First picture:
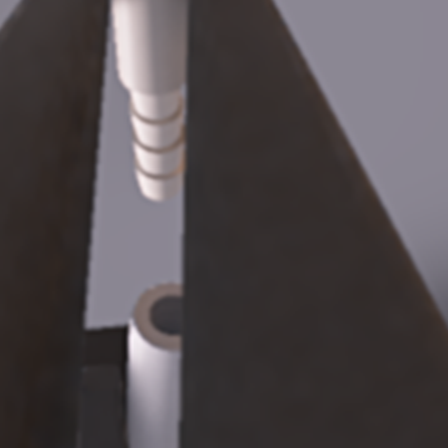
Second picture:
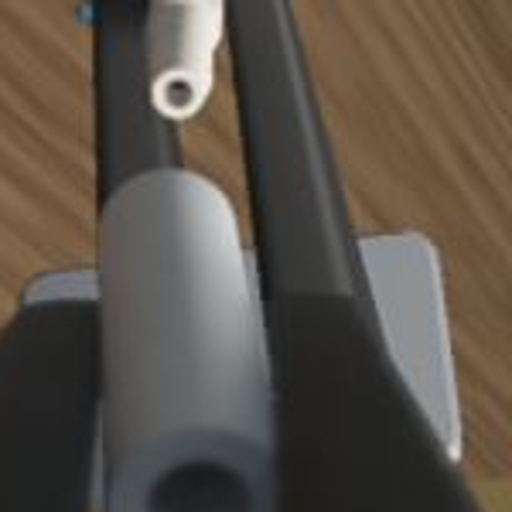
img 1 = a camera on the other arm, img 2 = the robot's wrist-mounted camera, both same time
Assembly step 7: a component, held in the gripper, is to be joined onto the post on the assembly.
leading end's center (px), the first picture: (172,315)
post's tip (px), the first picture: (161,184)
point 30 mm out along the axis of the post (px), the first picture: (170,326)
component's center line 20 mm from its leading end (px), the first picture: (165,392)
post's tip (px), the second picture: (178,93)
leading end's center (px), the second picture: (166,231)
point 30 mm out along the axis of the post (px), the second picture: (166,239)
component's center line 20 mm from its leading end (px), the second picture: (181,357)
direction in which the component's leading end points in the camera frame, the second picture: [-0.07, -0.45, 0.89]
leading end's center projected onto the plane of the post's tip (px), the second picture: (176,118)
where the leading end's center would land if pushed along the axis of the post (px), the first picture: (166,200)

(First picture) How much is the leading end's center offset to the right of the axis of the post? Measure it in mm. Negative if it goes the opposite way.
0.3

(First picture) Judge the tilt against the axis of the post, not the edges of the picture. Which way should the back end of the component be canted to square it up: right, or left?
It should be canted right.

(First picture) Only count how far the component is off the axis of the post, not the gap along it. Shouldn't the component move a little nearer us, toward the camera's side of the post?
No

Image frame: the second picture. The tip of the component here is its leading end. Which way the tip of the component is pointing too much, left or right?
It points too much to the left.

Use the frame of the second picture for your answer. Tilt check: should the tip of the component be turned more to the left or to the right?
right
